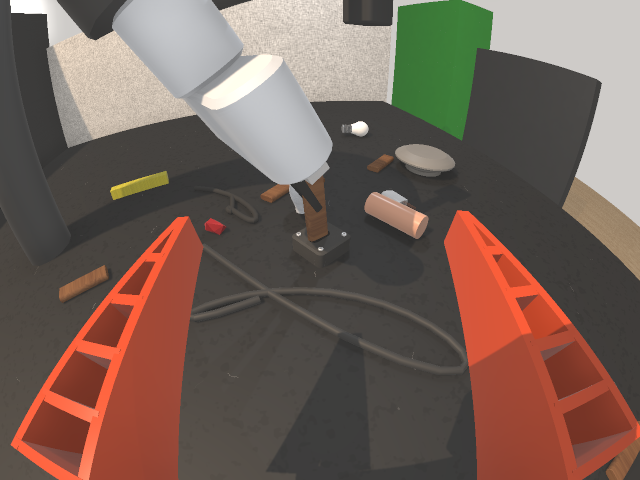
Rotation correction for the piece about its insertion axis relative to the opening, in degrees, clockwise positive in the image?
-10
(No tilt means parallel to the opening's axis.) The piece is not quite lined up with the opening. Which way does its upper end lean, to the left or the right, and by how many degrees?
To the left, 5°
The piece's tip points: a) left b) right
b
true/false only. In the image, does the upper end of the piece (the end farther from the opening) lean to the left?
true
